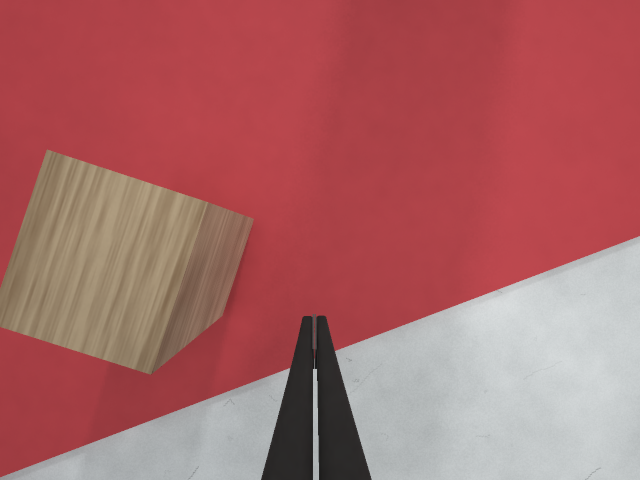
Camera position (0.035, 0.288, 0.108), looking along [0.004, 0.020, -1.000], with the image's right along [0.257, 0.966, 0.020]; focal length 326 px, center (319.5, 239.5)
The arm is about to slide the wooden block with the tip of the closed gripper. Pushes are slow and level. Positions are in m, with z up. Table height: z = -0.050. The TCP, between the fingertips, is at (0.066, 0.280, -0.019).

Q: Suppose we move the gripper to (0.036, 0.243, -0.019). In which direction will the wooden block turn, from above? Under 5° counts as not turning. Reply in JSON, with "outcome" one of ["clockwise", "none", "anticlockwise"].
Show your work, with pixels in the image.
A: The push goes from (314, 323) to (200, 272).
In the image, it goes mostly left.
The center of mass is at (159, 256). Projected to the push's height, it's at (163, 255).
The push's line passes through the center of mass.
Pushing left, through the center of mass, slides it with almost no turn.
Answer: {"outcome": "none"}

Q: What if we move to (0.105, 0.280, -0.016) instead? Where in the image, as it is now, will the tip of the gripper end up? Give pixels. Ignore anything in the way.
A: (340, 424)

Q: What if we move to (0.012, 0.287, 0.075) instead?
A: (242, 18)

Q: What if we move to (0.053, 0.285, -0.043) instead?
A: (316, 280)
